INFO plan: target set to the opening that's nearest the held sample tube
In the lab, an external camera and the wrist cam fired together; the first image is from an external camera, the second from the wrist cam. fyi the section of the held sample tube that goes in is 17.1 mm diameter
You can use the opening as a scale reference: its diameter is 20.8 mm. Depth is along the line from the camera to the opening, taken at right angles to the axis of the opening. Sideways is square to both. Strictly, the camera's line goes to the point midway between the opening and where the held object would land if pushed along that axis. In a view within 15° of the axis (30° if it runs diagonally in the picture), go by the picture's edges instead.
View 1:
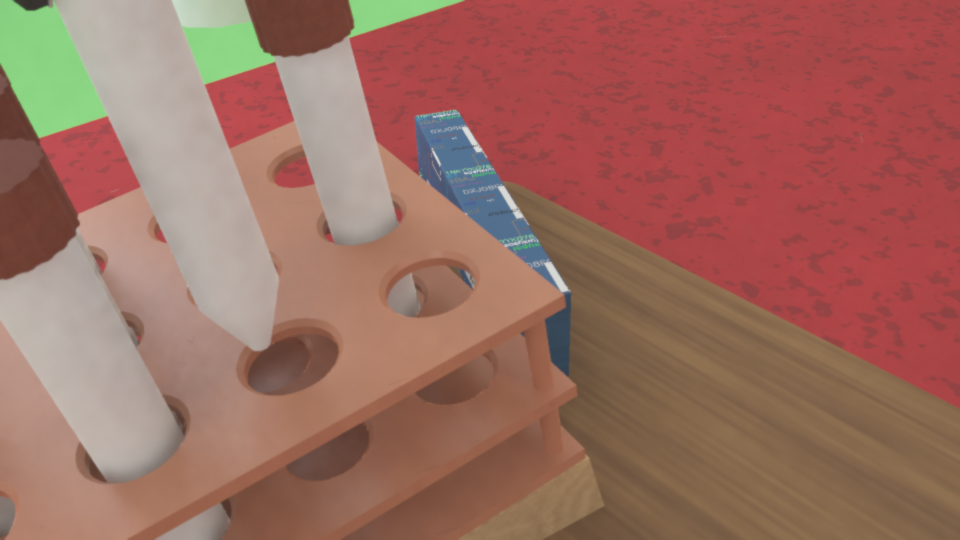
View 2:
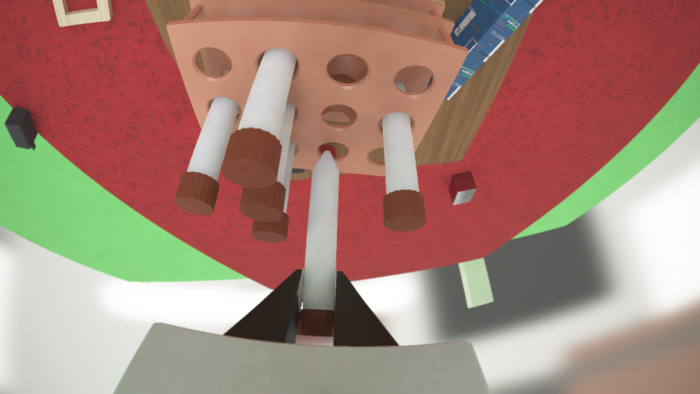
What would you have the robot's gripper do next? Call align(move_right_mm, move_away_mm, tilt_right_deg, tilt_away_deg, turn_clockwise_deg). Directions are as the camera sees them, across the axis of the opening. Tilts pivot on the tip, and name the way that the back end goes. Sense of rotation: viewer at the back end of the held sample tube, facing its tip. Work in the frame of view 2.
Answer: align(3.9, 4.2, 0, 0, 0)
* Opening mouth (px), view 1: (289, 355)
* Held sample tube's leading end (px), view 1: (260, 344)
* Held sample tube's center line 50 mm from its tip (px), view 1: (175, 144)
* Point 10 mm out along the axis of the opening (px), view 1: (275, 321)
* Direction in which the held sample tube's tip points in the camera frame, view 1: [0.16, 0.77, 0.62]
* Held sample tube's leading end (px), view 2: (327, 152)
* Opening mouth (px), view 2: (333, 152)
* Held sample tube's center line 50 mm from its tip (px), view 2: (322, 222)
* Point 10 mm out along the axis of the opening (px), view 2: (332, 164)
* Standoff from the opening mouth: 3.1 mm
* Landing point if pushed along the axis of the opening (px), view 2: (327, 148)
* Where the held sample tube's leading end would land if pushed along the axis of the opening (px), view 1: (265, 354)
